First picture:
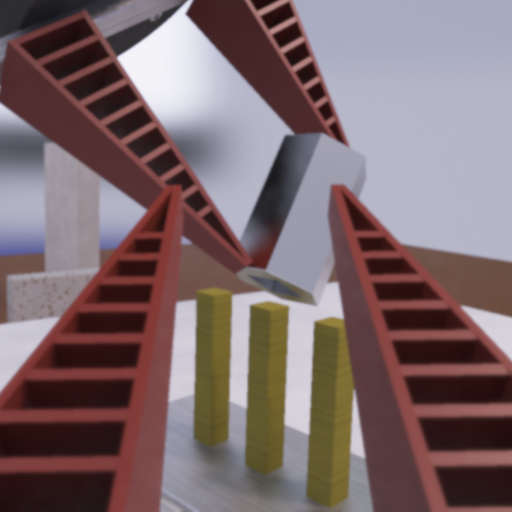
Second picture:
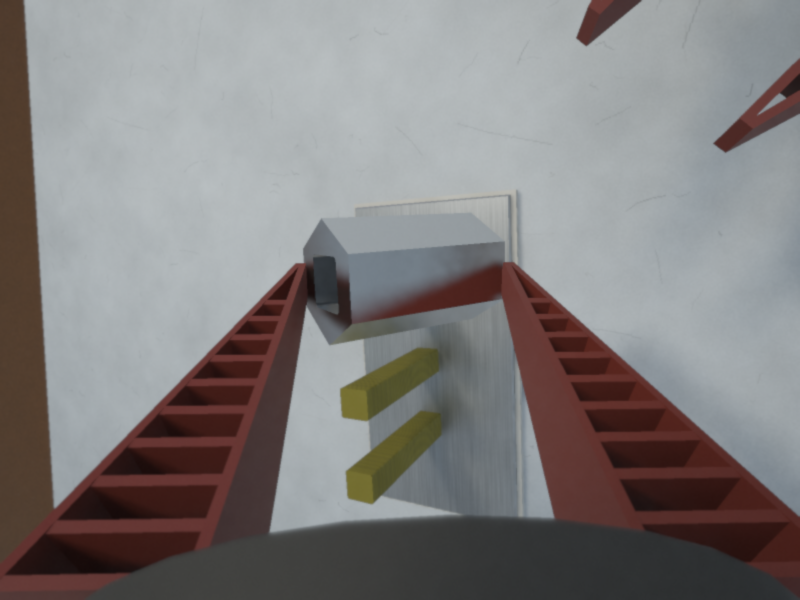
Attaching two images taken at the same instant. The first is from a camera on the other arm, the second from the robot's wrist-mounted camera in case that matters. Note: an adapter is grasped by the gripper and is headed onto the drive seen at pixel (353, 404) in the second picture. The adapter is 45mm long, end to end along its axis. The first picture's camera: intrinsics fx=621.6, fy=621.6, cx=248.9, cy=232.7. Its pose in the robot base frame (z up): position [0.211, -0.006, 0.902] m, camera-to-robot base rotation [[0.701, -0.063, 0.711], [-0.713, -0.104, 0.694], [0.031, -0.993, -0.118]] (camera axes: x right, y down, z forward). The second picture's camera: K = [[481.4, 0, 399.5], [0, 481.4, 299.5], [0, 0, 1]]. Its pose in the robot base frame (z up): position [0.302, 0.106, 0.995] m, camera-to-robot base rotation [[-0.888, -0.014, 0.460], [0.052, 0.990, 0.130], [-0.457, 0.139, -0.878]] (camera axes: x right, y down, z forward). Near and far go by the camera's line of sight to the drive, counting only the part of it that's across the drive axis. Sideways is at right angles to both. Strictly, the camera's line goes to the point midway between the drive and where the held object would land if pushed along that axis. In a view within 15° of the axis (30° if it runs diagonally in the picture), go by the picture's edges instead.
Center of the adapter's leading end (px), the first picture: (274, 286)
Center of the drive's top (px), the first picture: (269, 305)
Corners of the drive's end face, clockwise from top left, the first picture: (248, 304), (268, 300), (290, 306), (270, 310)
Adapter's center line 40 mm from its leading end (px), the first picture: (320, 170)
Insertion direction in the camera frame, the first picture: [-0.03, 0.99, 0.12]
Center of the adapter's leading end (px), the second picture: (472, 266)
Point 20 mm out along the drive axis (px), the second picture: (324, 422)
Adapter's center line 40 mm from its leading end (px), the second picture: (344, 281)
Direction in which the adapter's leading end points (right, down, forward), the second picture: [0.85, -0.12, 0.52]
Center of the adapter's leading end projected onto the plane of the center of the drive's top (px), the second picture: (497, 260)
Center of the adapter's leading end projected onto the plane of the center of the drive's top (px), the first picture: (271, 369)

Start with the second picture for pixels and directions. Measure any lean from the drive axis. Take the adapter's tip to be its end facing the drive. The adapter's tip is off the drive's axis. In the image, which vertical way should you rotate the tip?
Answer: Up

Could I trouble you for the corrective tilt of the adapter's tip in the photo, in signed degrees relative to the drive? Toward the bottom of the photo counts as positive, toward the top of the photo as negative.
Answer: -13°

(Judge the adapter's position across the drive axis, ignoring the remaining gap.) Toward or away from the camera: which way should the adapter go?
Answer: Away from the camera

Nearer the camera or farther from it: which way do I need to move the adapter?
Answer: Farther from it.

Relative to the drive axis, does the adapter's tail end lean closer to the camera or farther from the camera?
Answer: Farther

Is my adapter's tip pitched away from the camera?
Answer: No.

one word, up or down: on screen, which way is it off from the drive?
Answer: up

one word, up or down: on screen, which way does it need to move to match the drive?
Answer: down

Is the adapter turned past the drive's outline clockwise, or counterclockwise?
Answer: clockwise

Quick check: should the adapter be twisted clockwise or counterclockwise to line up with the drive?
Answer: counterclockwise

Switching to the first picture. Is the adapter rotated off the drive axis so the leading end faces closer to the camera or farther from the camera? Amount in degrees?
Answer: Closer, 24°

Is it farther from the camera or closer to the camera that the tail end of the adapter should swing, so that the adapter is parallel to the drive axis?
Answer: Closer
